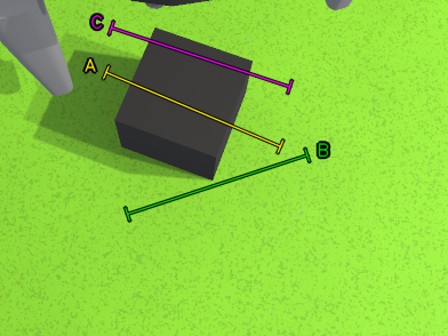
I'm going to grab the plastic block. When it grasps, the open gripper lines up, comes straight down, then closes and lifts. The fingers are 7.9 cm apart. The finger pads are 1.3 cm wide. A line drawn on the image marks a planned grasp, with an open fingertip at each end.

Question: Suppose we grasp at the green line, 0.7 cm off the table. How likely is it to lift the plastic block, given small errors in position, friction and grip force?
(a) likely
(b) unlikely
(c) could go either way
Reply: b
